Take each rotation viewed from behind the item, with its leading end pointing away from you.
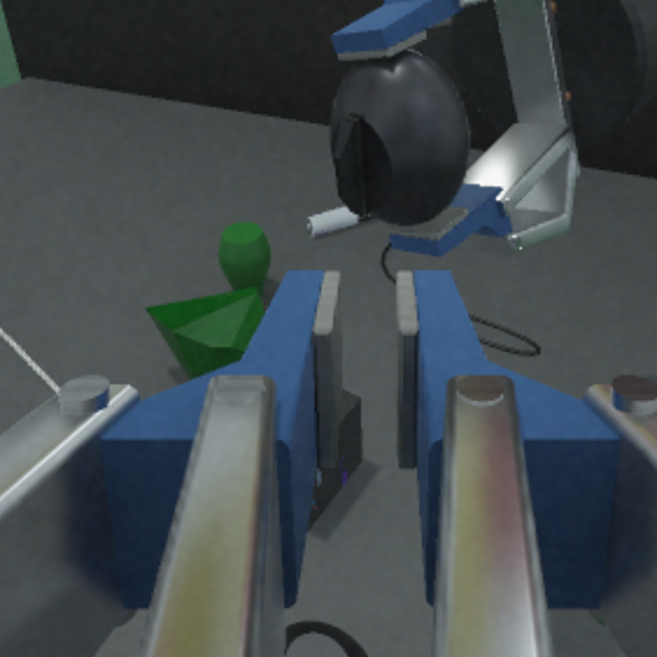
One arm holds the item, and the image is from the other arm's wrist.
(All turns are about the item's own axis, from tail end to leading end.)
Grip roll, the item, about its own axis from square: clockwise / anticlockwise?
anticlockwise

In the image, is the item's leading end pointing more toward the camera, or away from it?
toward

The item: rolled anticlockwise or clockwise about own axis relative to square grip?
anticlockwise
